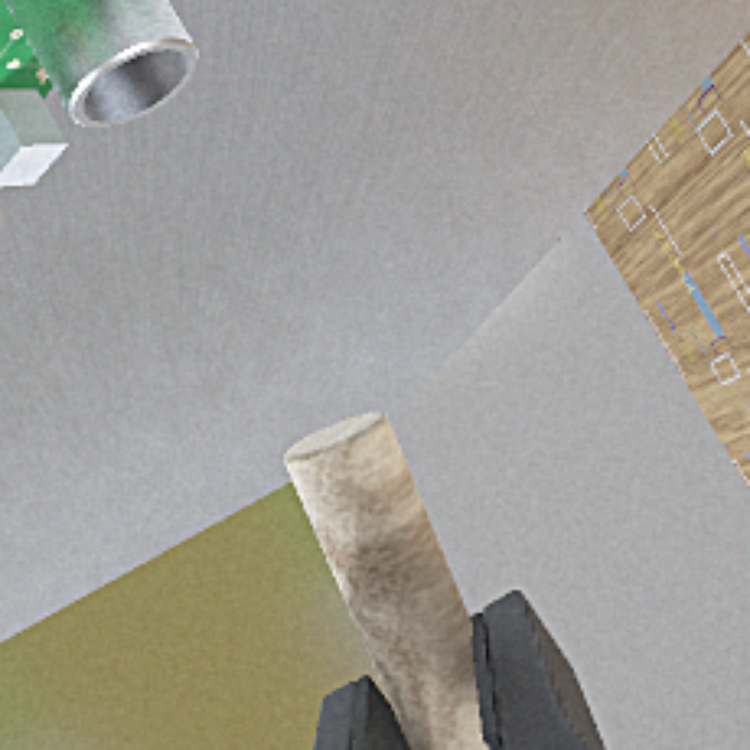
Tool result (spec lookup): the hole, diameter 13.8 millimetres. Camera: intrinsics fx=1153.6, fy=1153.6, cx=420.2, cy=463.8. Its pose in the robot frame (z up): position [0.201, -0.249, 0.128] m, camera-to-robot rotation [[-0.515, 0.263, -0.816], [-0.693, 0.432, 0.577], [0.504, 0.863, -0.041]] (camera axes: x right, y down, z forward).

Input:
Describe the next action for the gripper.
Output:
Swing the held round peg's rear end 7.1° right and 16.0° toward the camera, pivoting on its leading end. Shift the held round peg 3.1 mm toward the camera. Then push it straight in.

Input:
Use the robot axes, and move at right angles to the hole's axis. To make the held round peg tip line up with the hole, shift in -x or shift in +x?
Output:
+x

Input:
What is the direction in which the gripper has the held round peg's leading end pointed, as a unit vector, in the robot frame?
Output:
[0.14, -0.27, -0.95]

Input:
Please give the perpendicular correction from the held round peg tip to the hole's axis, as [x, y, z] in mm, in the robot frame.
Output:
[2.2, -2.2, 0.0]

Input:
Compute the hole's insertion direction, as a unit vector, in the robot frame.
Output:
[0.00, 0.00, -1.00]

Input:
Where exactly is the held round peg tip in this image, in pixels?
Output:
(333, 433)

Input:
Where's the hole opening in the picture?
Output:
(136, 86)

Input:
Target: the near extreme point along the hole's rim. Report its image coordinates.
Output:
(122, 63)

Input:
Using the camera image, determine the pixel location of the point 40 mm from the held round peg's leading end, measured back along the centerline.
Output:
(455, 719)

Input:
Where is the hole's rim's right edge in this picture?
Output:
(187, 58)

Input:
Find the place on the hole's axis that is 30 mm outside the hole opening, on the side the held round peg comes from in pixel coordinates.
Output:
(262, 304)

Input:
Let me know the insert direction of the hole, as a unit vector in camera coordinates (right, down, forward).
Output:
[-0.50, -0.86, 0.04]

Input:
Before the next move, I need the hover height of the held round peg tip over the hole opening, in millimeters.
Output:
47.0 mm

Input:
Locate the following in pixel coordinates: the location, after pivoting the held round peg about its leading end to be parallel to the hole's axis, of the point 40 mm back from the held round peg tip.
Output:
(504, 726)

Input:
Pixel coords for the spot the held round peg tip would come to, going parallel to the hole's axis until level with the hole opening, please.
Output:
(139, 98)
